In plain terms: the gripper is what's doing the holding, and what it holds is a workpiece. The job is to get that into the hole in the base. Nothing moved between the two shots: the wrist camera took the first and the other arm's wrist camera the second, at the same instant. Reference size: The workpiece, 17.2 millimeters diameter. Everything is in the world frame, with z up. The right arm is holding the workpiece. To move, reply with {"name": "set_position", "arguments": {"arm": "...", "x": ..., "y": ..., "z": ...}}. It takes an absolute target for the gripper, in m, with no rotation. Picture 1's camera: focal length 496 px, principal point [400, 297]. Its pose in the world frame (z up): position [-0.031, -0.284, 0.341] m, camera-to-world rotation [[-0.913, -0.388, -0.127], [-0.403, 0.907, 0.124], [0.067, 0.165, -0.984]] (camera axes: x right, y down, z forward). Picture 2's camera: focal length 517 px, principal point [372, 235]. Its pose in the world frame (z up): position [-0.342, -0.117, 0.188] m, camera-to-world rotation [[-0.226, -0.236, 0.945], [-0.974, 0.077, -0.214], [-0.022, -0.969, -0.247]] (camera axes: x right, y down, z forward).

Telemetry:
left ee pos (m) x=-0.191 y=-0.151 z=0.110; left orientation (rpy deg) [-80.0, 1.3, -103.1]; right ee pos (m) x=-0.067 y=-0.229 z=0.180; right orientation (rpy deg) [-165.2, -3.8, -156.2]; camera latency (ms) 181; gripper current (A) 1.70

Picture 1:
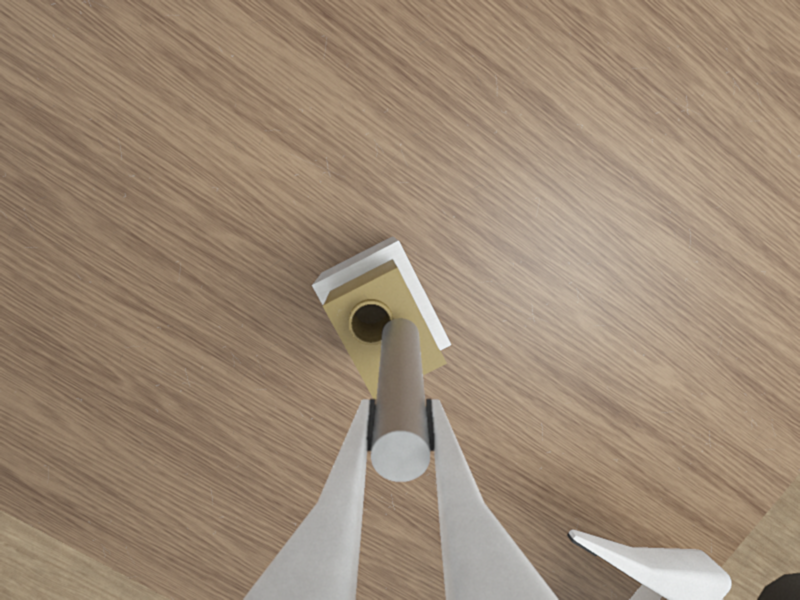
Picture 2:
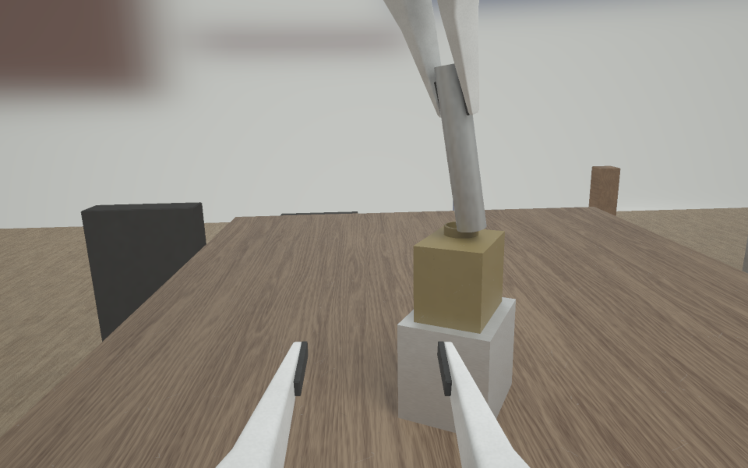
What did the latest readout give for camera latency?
181 ms

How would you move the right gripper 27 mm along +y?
{"name": "set_position", "arguments": {"arm": "right", "x": -0.067, "y": -0.202, "z": 0.180}}
